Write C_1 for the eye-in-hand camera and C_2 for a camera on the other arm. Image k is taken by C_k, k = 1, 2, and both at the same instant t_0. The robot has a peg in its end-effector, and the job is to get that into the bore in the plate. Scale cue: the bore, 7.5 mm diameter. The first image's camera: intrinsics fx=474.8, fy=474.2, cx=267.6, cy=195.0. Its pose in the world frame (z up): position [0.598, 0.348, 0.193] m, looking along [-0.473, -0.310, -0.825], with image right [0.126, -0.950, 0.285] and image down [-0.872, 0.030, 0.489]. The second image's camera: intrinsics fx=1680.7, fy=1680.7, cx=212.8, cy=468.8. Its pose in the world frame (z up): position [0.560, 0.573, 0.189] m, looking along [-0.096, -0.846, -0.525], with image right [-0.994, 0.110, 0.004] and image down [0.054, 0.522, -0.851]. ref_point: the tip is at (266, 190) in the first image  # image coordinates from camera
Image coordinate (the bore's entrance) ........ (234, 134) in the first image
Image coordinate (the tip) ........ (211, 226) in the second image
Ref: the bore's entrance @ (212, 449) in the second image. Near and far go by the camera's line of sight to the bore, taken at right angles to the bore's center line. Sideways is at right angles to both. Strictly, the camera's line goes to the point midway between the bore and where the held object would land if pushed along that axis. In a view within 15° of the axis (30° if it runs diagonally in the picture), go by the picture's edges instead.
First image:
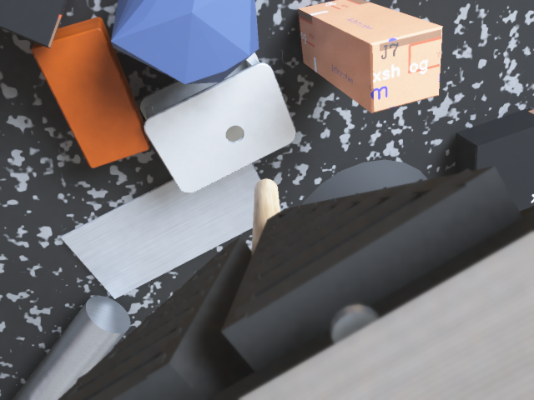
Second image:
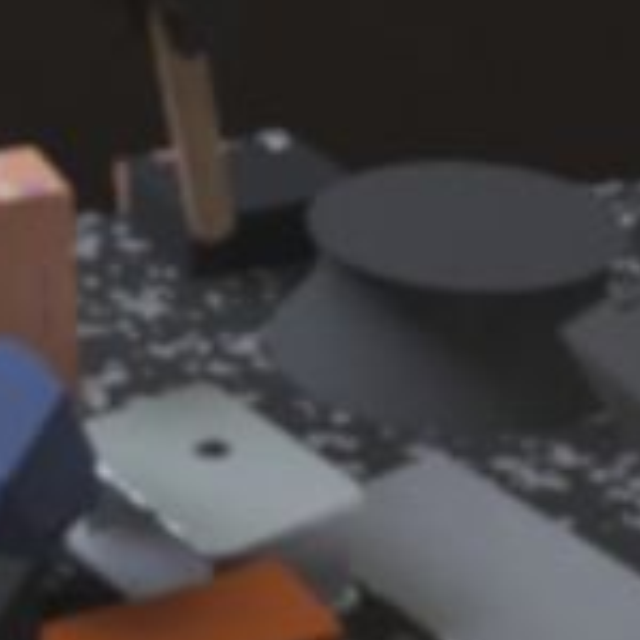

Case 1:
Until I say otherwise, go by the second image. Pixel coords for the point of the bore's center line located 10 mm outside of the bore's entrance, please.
(212, 403)

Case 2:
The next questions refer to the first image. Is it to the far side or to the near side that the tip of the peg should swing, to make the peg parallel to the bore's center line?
near side

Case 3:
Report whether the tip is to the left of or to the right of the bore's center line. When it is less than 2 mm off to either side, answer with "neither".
neither

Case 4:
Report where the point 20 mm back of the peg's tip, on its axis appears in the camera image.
(266, 212)

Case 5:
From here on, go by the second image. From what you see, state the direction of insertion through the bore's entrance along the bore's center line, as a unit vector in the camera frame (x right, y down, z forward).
[0.00, 0.85, 0.52]

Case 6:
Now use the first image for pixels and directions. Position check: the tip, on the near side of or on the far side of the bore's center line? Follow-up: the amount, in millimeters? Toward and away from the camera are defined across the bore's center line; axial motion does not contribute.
near side, 0.7 mm

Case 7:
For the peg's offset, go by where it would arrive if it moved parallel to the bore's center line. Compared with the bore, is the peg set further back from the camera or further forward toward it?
Further forward

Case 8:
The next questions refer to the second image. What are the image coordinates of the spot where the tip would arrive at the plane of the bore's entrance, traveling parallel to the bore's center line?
(211, 451)

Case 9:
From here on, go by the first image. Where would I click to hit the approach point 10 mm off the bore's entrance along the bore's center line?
(241, 144)

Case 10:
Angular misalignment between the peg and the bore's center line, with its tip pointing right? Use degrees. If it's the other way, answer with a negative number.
9

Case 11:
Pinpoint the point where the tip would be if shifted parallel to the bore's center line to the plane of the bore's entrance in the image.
(233, 133)

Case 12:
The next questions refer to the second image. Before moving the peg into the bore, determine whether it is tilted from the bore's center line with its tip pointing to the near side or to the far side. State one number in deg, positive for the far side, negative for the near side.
18

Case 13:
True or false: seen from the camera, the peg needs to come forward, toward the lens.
False

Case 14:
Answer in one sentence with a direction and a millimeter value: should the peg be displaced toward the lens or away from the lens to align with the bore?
It should be displaced 0.8 mm away from the lens.
